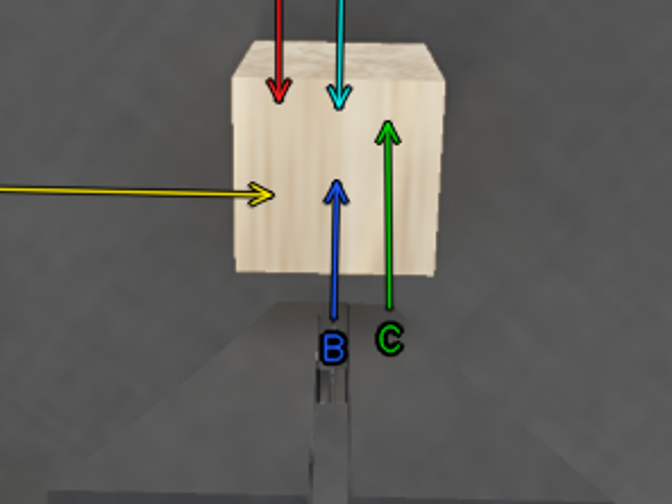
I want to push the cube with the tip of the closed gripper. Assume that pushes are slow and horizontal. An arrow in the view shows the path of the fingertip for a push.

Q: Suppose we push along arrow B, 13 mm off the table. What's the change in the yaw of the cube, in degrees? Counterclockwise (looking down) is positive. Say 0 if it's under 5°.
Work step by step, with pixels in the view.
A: The push goes from (333, 317) to (336, 183).
In the view, it goes mostly up.
The center of mass is at (337, 149).
The push's line passes through the center of mass.
Pushing up, through the center of mass, slides it with almost no turn.
Answer: 0
